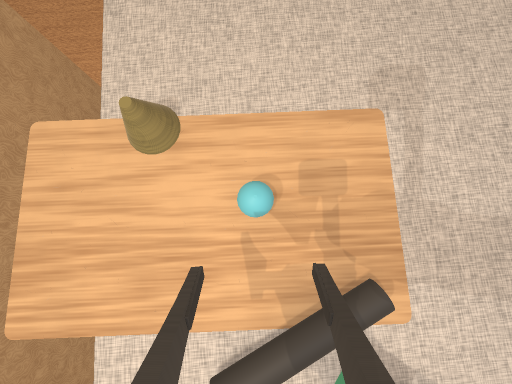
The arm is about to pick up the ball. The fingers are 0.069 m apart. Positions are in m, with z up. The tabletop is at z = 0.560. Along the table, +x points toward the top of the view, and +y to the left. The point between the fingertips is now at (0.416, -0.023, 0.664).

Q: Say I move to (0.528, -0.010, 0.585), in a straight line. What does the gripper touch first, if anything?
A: Nothing
